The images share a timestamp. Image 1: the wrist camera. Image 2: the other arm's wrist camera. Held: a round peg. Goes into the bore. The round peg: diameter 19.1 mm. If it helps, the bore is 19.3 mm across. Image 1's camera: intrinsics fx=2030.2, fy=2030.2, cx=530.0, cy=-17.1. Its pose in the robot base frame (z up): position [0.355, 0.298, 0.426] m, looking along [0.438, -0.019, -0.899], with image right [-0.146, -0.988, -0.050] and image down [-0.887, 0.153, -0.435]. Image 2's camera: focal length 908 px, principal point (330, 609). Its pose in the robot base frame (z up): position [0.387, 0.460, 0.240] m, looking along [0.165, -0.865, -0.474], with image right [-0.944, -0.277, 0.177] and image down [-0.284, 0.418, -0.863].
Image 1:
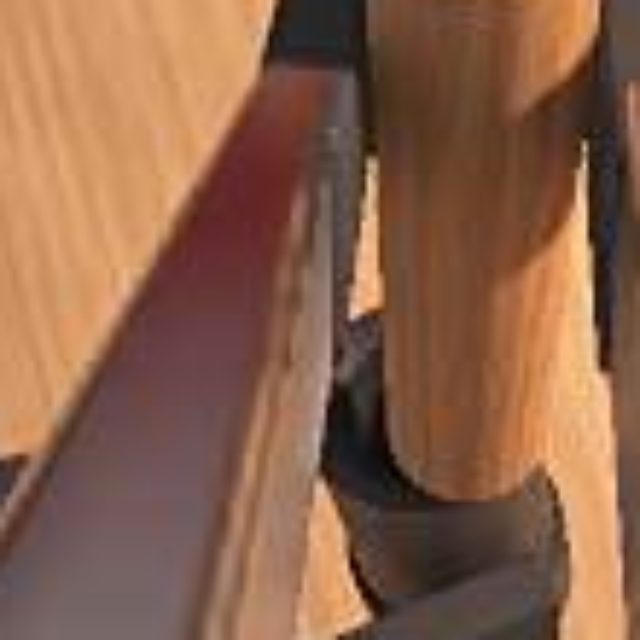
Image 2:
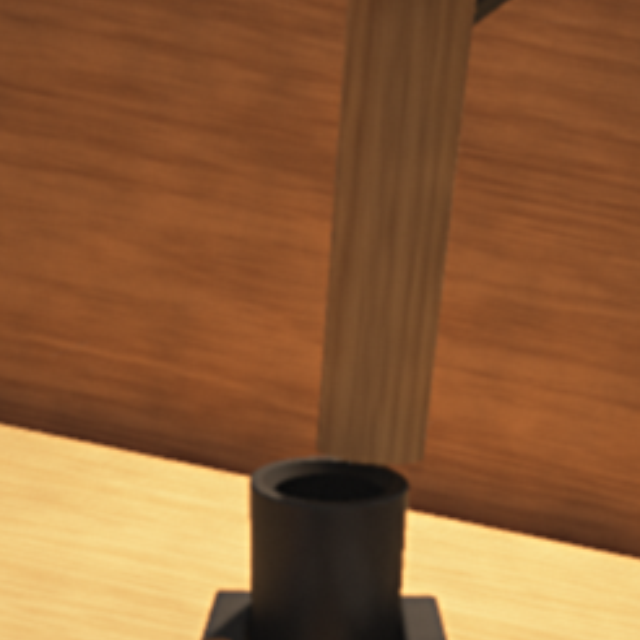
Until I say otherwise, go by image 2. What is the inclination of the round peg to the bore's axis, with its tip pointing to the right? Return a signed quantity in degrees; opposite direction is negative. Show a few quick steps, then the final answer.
Tip at (369, 452)
50 mm back along its center line: (398, 134)
If it were straight, that would be at (384, 131)
The difference has a component of 15.8 px to the right
At about 6.5 px/mm, that's 15.8 / 6.5 = 2.4 mm
Its back end leans asin(2.4 / 50) = 3° that way, so its tip points to the left
Answer: -3
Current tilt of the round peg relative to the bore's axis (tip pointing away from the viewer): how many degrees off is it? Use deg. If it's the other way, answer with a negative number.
-6
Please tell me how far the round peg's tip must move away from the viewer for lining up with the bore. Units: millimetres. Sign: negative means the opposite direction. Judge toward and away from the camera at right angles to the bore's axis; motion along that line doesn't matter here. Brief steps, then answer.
Image 2: tip at (369, 452), bore at (329, 479)
Image 1: tip at (468, 423), bore at (416, 399)
Let g be the gap along the axis, d the offset away from image 2's camera, and s the offset to the right in image 2
s ≈ 6.9 mm
In image 2 it looks 4.9 mm out along the axis: 0.95 g + 0.31 d - 0.01 s = 4.9
In image 1 it looks 5.1 mm across the axis (right is positive): 1.0 d + 0.09 s = 5.1
Solving: g = 3.8 mm, d = 4.5 mm
Answer: -4.5
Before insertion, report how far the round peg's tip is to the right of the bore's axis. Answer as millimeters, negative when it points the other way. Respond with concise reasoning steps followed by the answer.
Tip at (369, 452), bore at (329, 479)
Gap along the axis ≈ 3.7 mm
Pushed straight in, it lands at (368, 472)
Its miss has a component of 39.6 px to the right
Scale that way ≈ 5.7 px/mm
Offset = 39.6 / 5.7 = 6.9 mm
Answer: +6.9
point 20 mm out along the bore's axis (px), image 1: (395, 328)
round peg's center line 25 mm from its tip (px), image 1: (471, 333)
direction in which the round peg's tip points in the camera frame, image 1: [-0.04, 0.57, 0.82]
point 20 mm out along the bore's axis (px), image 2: (331, 362)
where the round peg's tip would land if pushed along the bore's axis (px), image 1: (471, 435)
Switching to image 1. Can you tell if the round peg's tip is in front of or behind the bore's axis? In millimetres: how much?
6.4 mm in front
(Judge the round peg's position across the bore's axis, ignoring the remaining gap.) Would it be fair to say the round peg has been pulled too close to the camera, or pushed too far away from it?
pulled
